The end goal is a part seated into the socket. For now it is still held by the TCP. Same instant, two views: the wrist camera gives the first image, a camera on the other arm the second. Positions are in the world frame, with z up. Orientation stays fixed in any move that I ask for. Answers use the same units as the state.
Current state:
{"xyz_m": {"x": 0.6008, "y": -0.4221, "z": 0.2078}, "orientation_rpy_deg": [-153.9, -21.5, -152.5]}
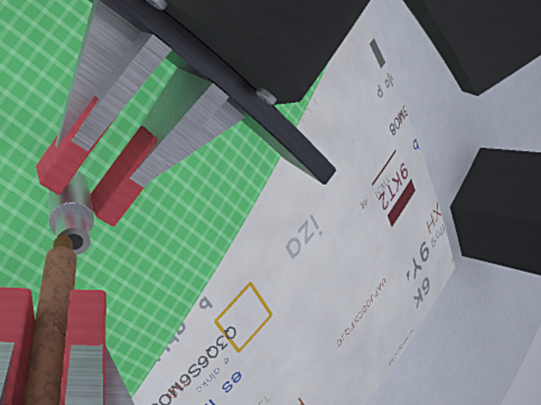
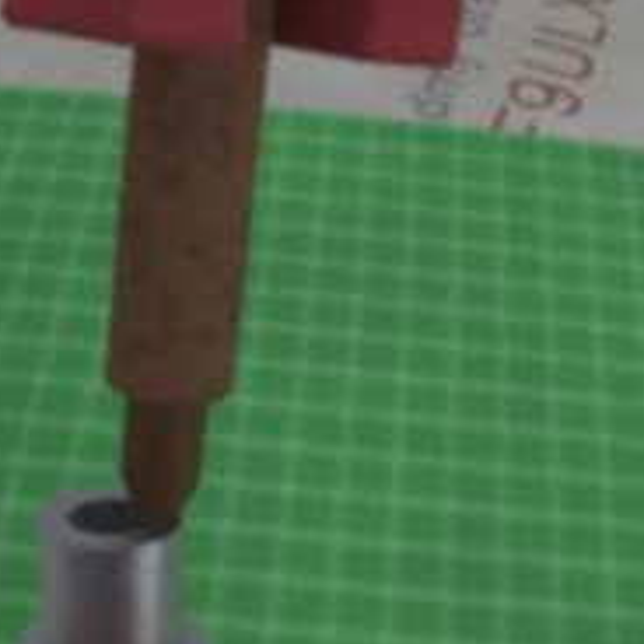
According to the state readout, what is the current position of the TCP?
{"x": 0.6008, "y": -0.4221, "z": 0.2078}
